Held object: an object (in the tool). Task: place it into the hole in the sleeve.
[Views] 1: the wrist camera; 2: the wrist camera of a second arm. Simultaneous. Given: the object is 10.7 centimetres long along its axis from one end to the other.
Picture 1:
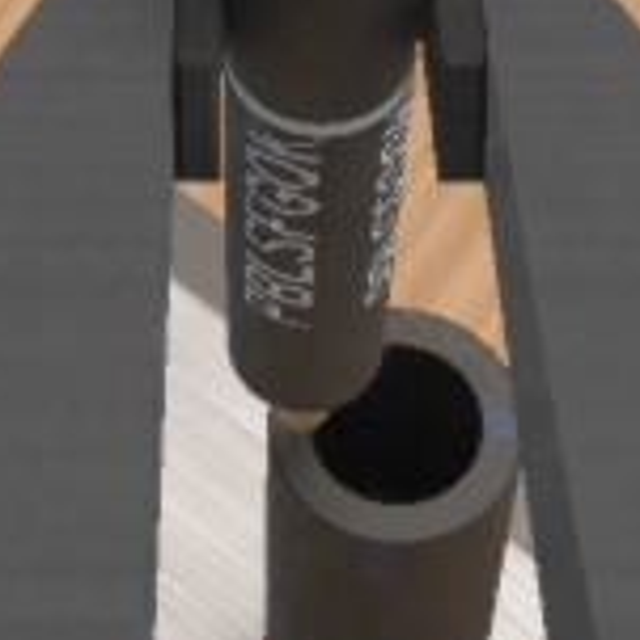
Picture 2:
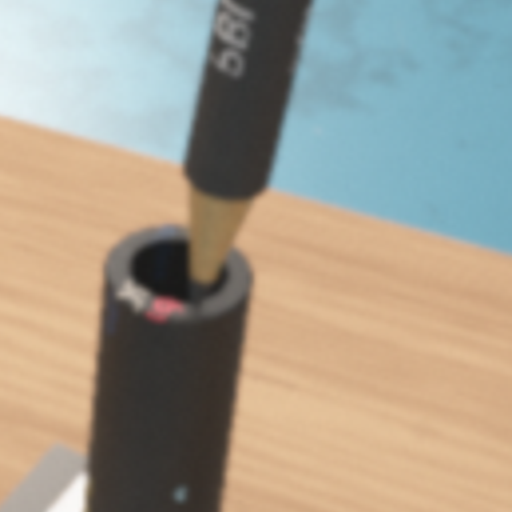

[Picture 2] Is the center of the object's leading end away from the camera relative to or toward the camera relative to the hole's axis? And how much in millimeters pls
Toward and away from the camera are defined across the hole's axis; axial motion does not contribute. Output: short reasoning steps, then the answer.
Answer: Picture 2: leading end at (196, 305), hole at (178, 270)
Picture 1: leading end at (300, 431), hole at (396, 423)
Let g be the gap along the axis, d the offset away from picture 2's camera, and s the offset to the right in picture 2
s ≈ 2.7 mm
In picture 2 it looks -4.2 mm out along the axis: 0.77 g + 0.64 d = -4.2
In picture 1 it looks -7.2 mm across the axis (right is positive): 0.99 d - 0.17 s = -7.2
Solving: g = 0.2 mm, d = -6.8 mm
Final answer: Toward, 6.8 mm

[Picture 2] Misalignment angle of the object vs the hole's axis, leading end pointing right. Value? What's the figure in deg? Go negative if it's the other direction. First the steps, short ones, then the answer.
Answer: Leading end at (196, 305)
30 mm back along its center line: (238, 118)
If it were straight, that would be at (218, 119)
The difference has a component of 19.9 px right
At about 8.29 px/mm, that's 19.9 / 8.29 = 2.4 mm
Its top leans asin(2.4 / 30) = 5° that way, so its leading end points left
Final answer: -5

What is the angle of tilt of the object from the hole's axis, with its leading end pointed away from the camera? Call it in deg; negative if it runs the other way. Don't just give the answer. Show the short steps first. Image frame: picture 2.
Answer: Leading end at (196, 305)
30 mm back along its center line: (238, 118)
If it were straight, that would be at (218, 119)
The difference has a component of 3.8 px away from the camera
At about 4.93 px/mm, that's 3.8 / 4.93 = 0.8 mm
Its top leans asin(0.8 / 30) = 2° that way, so its leading end points toward the camera
Final answer: -2
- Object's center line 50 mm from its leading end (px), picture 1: (313, 189)
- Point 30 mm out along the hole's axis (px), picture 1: (412, 254)
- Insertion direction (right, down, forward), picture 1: [0.00, 0.52, 0.85]
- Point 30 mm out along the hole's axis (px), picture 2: (199, 86)
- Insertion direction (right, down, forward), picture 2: [0.02, 0.76, 0.64]
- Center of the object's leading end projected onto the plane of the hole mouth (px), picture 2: (195, 306)
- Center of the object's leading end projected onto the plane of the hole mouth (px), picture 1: (300, 432)

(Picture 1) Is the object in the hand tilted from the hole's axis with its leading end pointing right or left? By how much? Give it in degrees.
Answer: 0°

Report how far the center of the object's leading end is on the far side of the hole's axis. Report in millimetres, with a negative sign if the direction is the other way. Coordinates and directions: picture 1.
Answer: -1.3

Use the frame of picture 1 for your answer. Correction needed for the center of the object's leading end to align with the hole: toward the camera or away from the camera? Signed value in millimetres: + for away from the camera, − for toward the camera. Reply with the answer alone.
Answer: 1.3
